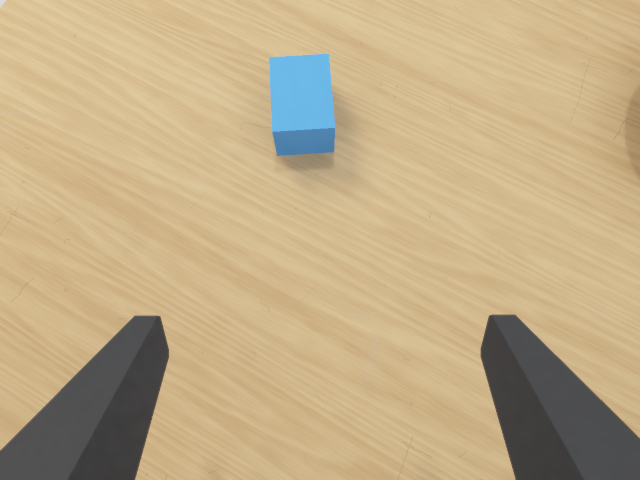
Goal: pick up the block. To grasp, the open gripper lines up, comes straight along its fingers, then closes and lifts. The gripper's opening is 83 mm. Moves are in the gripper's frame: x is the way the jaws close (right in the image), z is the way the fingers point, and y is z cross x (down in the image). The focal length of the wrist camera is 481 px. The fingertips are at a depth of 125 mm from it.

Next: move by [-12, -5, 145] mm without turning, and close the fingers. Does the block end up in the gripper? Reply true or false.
true
